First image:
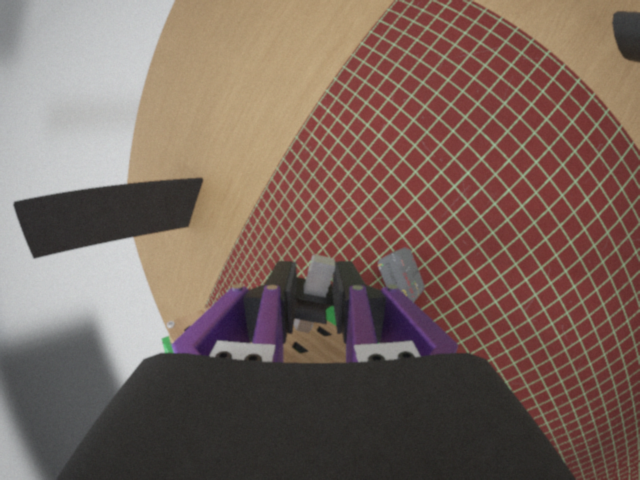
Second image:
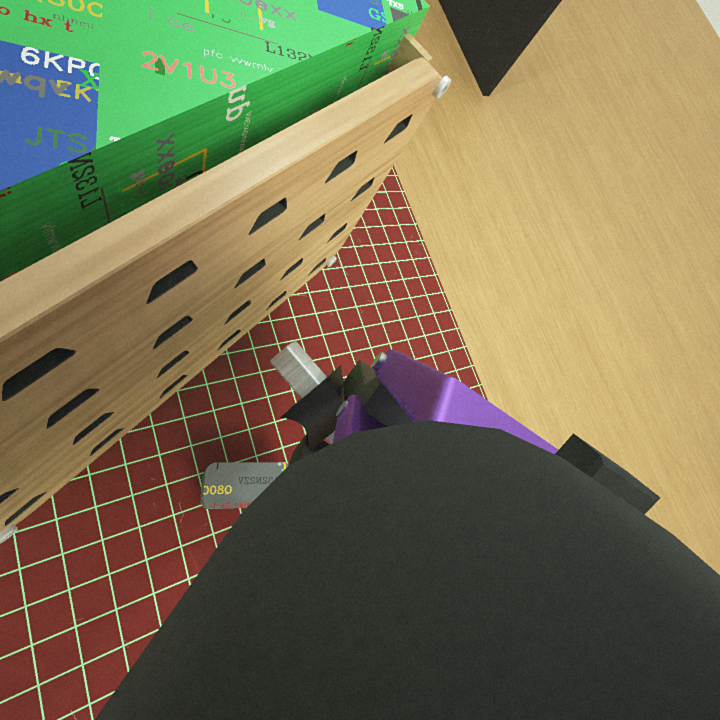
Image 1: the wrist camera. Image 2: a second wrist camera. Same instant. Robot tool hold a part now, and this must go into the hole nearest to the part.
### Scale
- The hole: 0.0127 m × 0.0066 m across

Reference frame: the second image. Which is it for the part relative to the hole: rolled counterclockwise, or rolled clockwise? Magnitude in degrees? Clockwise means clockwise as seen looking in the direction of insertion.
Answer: 41.4° counterclockwise
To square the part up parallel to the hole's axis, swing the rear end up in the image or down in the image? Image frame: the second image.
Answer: up
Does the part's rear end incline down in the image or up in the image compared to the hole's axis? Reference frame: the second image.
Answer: down
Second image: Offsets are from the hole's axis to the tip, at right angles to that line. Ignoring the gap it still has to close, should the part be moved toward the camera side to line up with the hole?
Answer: No
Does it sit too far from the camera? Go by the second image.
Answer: No.
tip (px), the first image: (302, 328)
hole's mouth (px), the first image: (299, 348)
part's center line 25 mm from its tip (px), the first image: (311, 299)
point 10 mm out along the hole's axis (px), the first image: (301, 338)
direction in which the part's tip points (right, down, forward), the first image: [-0.26, 0.88, 0.39]
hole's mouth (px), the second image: (238, 310)
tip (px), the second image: (280, 352)
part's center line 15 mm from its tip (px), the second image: (308, 385)
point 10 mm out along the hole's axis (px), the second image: (259, 330)
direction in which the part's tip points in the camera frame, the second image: [-0.65, -0.76, -0.04]
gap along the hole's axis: 20.6 mm
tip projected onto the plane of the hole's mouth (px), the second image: (237, 310)
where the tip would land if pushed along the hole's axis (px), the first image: (298, 350)
